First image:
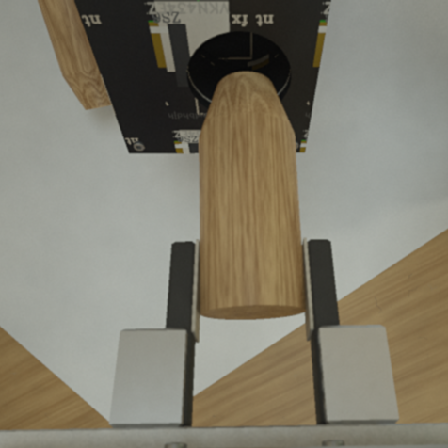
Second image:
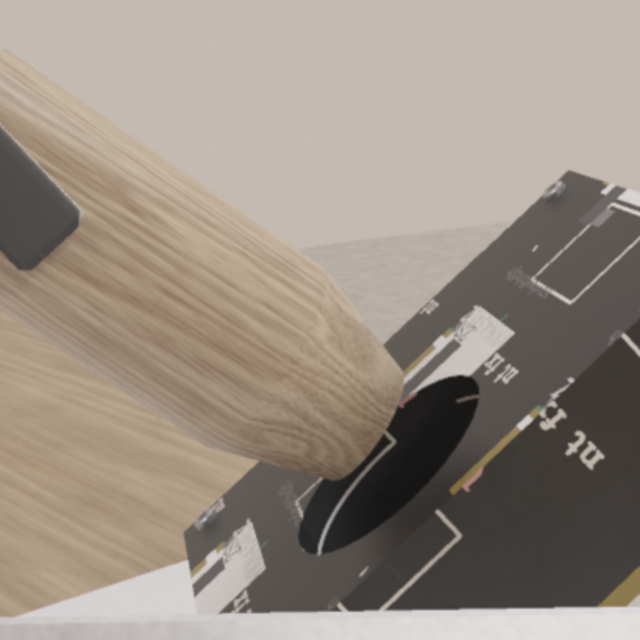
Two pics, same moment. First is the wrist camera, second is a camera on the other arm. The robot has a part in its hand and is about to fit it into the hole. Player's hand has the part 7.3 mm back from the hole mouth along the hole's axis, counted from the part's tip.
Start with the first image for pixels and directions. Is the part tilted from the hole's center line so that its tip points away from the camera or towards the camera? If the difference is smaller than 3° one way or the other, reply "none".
towards
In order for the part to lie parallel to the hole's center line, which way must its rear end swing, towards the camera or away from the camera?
towards
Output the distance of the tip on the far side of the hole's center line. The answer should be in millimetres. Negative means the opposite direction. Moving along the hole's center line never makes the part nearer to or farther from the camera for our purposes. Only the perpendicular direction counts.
-2
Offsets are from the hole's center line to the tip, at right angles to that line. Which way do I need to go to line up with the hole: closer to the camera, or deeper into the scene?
Deeper into the scene.
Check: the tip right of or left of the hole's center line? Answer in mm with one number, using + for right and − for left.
2
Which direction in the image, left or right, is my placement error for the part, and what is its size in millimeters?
Right, 2 mm
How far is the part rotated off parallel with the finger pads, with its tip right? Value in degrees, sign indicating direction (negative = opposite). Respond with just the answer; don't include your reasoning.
-1
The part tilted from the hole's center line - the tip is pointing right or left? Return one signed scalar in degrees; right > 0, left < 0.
-1
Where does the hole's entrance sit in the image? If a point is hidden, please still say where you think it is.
x=239, y=79
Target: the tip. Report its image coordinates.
x=244, y=90
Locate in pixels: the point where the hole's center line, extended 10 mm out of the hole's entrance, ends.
x=239, y=100
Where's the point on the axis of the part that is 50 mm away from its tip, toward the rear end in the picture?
x=250, y=231
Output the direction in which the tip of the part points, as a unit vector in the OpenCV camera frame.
[-0.04, -0.97, 0.23]
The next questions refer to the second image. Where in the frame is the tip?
x=364, y=423
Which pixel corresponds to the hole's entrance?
x=387, y=461
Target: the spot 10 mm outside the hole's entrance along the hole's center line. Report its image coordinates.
x=343, y=414
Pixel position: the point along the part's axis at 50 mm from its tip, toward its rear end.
x=88, y=236
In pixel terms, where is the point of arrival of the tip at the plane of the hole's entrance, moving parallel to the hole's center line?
x=397, y=458
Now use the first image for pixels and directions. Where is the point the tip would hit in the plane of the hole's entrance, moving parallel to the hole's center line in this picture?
x=244, y=75
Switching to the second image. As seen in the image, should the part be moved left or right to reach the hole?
Left
